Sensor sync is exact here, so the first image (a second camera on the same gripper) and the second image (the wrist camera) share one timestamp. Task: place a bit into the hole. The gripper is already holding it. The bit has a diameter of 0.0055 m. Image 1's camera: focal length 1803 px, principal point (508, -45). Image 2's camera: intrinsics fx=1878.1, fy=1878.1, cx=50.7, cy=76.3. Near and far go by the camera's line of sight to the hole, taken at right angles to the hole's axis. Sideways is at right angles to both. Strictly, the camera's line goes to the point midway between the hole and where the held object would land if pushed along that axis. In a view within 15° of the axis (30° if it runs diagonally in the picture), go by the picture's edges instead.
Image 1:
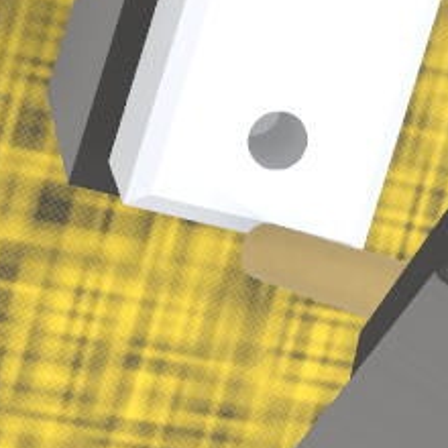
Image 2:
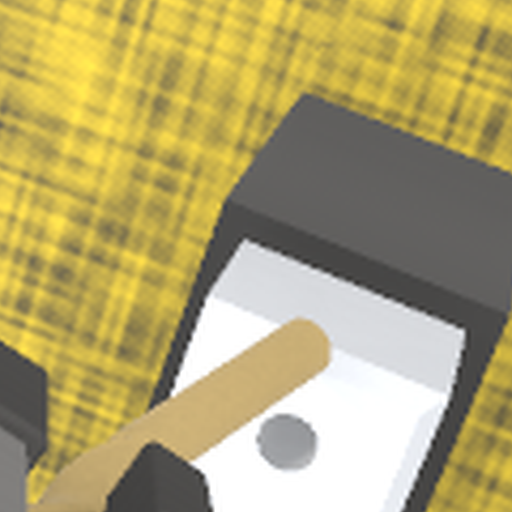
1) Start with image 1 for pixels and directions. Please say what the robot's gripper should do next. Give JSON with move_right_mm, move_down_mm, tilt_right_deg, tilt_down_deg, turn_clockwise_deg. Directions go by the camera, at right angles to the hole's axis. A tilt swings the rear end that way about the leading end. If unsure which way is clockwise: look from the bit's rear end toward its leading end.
{"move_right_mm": 1.8, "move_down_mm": -10.5, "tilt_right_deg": -22, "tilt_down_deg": 4, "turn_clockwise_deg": 0}
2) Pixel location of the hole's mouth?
(277, 140)
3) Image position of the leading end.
(262, 250)
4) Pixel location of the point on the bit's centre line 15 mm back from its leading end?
(347, 277)
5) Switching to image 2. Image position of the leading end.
(308, 344)
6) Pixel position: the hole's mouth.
(287, 442)
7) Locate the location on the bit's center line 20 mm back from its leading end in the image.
(186, 426)
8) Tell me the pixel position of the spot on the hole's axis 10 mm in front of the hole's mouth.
(268, 487)
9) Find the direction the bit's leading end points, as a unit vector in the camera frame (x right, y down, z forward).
[0.62, -0.24, 0.75]
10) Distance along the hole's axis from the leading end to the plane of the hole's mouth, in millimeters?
1.0 mm
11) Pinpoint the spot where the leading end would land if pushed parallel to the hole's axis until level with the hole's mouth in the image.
(310, 340)
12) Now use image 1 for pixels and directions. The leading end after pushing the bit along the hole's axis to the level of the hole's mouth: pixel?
(260, 247)
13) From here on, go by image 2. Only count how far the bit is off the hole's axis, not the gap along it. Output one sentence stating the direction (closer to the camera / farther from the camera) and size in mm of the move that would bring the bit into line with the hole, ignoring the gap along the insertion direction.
Move it 10.5 mm farther from the camera.
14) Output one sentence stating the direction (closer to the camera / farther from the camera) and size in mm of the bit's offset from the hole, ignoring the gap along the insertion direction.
The bit is 10.5 mm closer to the camera.
